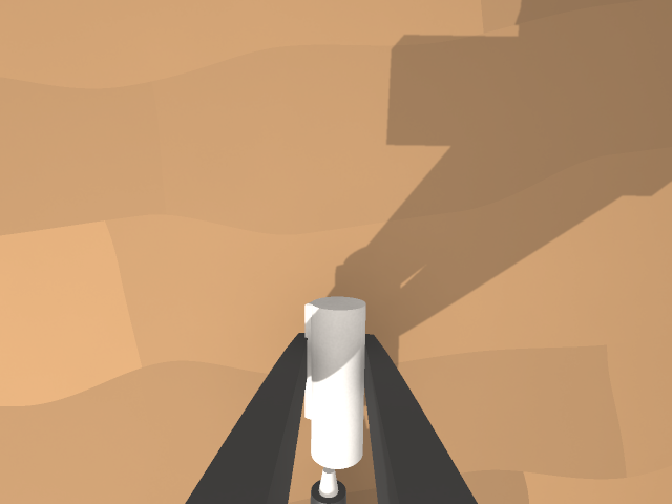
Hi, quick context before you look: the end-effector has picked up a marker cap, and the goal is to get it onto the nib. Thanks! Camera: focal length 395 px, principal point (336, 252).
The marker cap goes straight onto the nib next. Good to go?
Not yet. Move the marker cap 2.4 mm left and 1.9 mm away from the camera. Then guide it straight on.
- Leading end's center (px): (336, 452)
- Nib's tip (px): (329, 469)
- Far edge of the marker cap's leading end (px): (336, 437)
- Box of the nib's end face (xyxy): [323, 465, 334, 473]
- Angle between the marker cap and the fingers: 91.9°
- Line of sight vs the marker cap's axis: 56.2°
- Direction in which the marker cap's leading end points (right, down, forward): [-0.01, 0.99, 0.12]
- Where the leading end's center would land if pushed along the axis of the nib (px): (336, 473)
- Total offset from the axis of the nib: 3.1 mm
